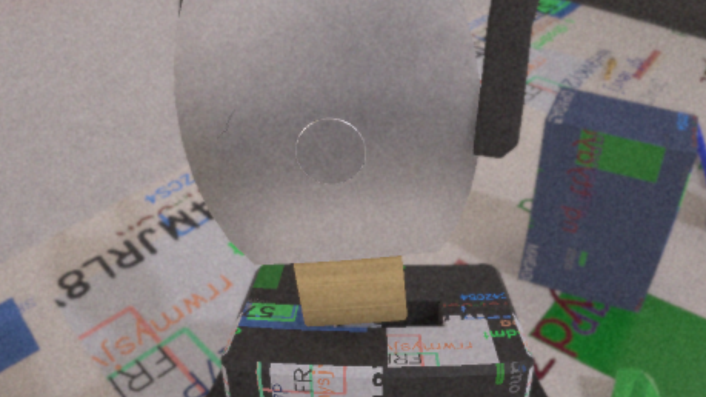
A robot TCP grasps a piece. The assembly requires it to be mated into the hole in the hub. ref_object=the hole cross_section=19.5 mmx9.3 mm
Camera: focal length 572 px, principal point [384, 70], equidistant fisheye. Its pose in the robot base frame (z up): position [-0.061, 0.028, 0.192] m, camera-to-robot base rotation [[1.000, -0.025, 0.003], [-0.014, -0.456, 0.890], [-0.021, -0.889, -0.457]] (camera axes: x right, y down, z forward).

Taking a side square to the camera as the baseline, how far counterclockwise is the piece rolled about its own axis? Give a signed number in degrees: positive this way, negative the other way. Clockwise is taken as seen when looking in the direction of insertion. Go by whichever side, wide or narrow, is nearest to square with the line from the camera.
-5
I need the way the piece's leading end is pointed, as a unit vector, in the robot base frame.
[0.06, -0.24, -0.97]
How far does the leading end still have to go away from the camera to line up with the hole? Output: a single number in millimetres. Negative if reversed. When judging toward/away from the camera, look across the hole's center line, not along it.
+7
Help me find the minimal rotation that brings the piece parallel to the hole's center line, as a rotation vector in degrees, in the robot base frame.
[-4, 5, -1]
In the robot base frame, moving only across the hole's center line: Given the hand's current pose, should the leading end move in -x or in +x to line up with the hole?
+x
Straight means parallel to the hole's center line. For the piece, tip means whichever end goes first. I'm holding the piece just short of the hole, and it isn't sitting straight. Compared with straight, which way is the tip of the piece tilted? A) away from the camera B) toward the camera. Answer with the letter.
A
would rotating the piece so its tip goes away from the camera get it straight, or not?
no
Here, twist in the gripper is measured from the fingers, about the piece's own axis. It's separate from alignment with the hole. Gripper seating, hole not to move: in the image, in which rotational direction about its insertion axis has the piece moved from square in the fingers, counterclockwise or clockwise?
Counterclockwise
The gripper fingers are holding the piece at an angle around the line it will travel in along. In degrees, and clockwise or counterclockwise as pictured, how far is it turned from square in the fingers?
21 degrees, counterclockwise
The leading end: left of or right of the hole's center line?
left
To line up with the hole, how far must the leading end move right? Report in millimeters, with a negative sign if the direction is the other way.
+6
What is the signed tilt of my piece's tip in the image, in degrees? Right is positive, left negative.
5°
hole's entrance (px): [389, 312]
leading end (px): [356, 312]
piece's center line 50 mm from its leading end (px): [321, 20]
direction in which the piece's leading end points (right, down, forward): [0.08, 0.97, 0.23]
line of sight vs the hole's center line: 56°
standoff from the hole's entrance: 5 mm
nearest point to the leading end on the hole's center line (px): [390, 291]
